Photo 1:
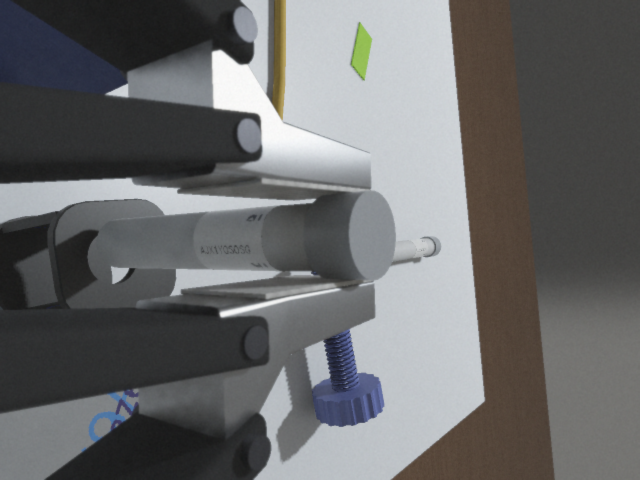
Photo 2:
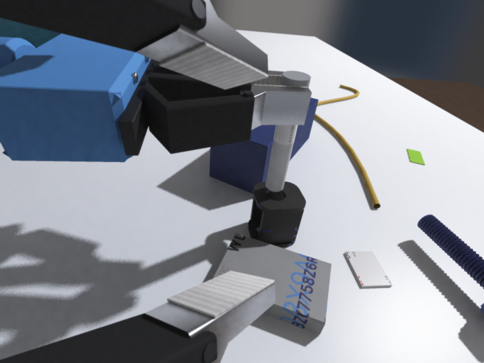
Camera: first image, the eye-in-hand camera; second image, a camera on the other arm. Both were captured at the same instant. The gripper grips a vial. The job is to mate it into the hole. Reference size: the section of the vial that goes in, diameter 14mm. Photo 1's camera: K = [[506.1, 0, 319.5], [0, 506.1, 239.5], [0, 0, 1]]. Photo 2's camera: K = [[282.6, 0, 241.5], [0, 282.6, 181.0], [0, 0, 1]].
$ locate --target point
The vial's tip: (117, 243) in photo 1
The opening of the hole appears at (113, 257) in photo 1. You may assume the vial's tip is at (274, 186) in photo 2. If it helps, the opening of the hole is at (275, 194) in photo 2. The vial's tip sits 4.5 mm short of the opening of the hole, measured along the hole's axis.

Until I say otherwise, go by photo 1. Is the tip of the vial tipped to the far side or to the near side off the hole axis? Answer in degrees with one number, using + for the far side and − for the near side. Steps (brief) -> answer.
If it were straight, the vial would be seen about 32° from end-on
It's seen about 31° from end-on
Its back end leans 32 - 31 = 1° to the near side, so its tip points to the far side
Final answer: 1

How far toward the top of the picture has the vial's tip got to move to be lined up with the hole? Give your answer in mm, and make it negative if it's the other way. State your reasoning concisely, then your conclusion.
Tip at (117, 243), hole at (113, 257)
Gap along the axis ≈ 4.5 mm
Pushed straight in, it lands at (109, 244)
Its miss has a component of 13.2 px toward the top of the picture
Scale that way ≈ 3.41 px/mm
Offset = 13.2 / 3.41 = 3.9 mm
Final answer: -3.9
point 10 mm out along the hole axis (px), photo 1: (133, 255)
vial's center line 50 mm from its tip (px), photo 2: (285, 129)
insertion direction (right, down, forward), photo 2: [-0.09, 0.81, 0.58]
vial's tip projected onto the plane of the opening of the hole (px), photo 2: (273, 191)
